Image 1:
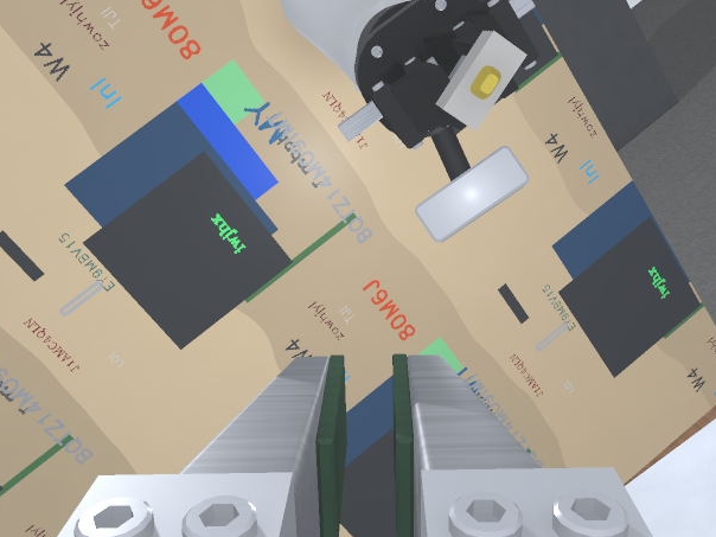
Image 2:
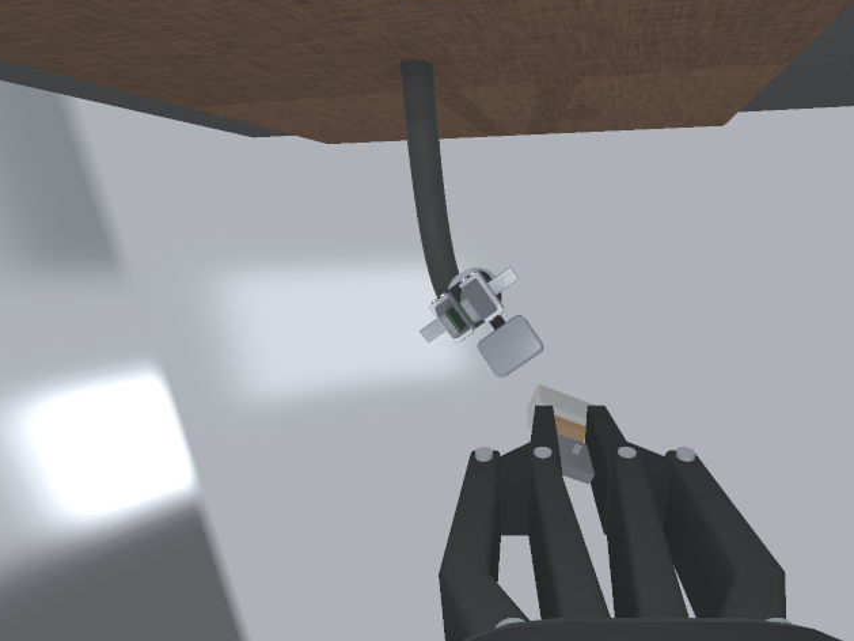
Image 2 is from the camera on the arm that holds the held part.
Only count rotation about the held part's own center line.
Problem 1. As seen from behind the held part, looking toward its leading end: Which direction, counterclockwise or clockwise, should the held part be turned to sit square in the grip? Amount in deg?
22.2° counterclockwise
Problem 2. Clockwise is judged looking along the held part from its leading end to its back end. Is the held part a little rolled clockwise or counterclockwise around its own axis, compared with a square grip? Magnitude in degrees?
22.2° counterclockwise
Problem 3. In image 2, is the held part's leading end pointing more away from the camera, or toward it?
Away
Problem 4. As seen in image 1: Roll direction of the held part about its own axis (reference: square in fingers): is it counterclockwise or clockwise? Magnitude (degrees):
22.2° counterclockwise
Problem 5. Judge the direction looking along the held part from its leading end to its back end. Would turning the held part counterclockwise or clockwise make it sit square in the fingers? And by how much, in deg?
22.2° clockwise
